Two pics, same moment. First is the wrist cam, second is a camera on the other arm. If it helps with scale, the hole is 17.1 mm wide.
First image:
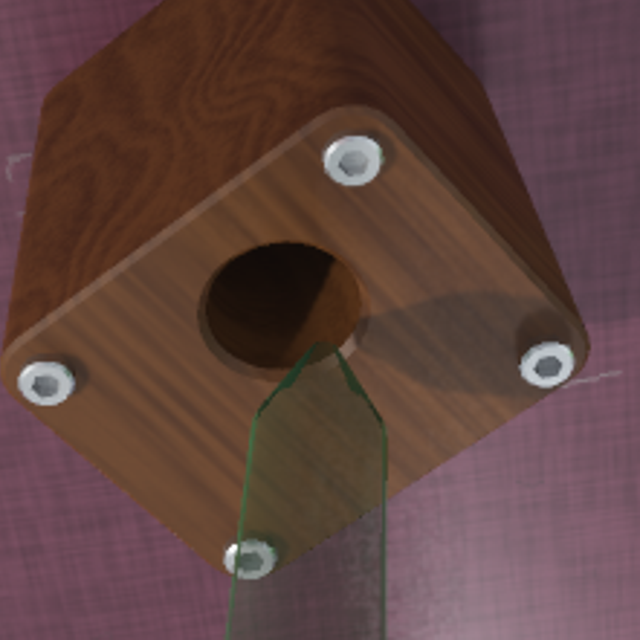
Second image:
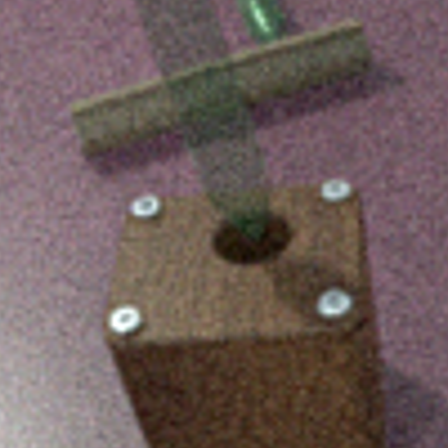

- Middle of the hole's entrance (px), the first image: (284, 312)
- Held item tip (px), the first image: (324, 353)
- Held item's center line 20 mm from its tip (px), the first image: (315, 495)
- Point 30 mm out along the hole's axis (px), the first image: (309, 523)
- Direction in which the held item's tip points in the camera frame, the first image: [0.10, -0.42, 0.90]
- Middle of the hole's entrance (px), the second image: (252, 235)
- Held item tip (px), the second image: (255, 234)
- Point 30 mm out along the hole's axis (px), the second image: (228, 123)
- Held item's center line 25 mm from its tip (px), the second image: (220, 137)
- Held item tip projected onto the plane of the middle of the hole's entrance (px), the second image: (258, 248)
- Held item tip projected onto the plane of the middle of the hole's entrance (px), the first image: (320, 329)
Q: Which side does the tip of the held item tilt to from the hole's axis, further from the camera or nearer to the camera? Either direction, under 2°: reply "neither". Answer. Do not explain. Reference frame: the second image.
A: Nearer
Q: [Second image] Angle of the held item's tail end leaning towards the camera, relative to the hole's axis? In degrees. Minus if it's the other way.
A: -6
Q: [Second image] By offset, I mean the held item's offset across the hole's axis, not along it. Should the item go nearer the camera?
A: No
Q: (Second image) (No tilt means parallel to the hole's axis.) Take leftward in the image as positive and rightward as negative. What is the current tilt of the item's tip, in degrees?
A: -6°
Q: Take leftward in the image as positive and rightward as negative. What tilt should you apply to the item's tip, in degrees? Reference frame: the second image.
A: 6°
